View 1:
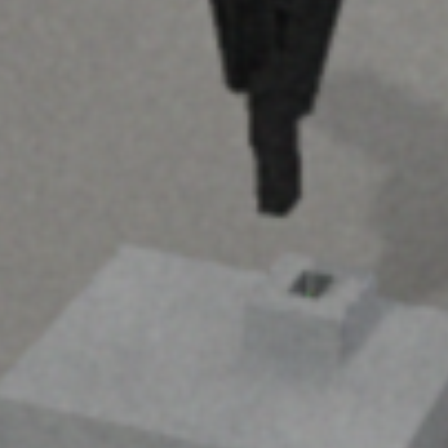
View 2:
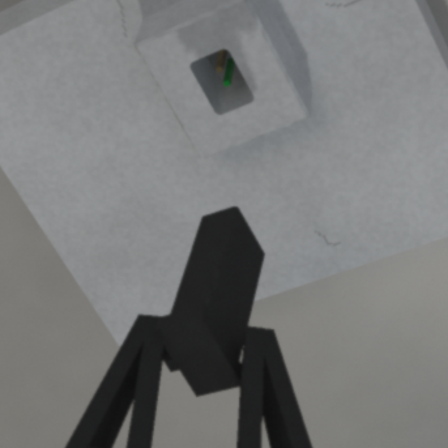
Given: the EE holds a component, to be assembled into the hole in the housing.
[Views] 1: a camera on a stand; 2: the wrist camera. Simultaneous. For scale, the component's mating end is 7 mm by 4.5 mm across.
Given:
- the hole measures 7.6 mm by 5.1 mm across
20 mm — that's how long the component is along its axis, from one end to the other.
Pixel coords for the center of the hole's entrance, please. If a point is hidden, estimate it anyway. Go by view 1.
(311, 284)
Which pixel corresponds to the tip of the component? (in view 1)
(279, 206)
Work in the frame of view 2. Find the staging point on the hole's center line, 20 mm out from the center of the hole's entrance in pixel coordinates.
(205, 170)
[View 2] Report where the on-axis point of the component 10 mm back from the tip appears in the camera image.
(217, 293)
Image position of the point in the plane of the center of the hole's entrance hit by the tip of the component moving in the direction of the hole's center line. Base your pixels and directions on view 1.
(274, 312)
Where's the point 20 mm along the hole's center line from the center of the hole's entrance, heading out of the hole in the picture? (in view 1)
(318, 160)
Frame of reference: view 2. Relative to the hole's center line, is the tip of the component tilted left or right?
right
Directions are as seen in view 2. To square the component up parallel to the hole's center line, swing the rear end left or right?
right
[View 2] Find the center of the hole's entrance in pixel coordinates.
(222, 82)
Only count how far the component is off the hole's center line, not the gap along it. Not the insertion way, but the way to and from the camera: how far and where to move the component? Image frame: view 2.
9.3 mm closer to the camera
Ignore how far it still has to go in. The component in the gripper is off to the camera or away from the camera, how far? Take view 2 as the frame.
Away from the camera, 9.3 mm.
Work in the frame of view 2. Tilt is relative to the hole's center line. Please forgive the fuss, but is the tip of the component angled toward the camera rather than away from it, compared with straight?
Yes
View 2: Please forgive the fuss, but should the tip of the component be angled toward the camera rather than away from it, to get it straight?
No
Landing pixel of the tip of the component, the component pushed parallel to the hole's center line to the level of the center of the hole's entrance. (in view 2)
(244, 155)
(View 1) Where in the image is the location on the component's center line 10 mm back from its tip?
(276, 140)
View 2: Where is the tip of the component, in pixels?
(233, 234)
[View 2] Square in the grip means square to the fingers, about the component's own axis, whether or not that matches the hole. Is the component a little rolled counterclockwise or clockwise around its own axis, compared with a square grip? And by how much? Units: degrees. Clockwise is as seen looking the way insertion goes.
31.7° counterclockwise
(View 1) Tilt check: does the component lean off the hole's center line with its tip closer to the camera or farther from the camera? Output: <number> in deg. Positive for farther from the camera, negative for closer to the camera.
-2.1
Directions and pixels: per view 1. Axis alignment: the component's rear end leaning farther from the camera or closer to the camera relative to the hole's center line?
farther
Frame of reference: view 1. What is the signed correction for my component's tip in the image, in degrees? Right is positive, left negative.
-5.0°
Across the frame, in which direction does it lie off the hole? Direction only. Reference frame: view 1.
left
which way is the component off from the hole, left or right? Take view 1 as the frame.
left
